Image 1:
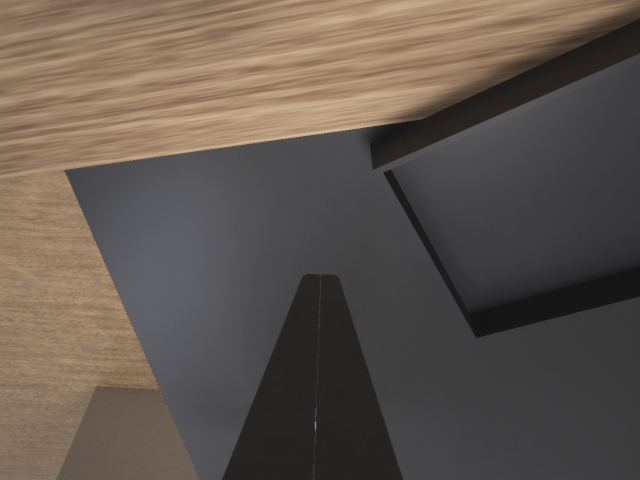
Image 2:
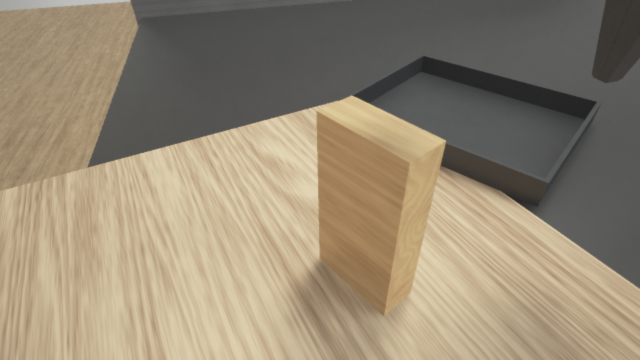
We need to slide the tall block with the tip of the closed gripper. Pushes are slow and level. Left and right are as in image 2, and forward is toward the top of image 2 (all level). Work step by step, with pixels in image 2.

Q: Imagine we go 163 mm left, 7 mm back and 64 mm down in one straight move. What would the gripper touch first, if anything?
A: Path of the gripper's tip: [605, 79] to [313, 181]
Height above the table: 127 mm to 62 mm
After 130 mm, a finger hits the tall block at [383, 111].
Answer: The tall block
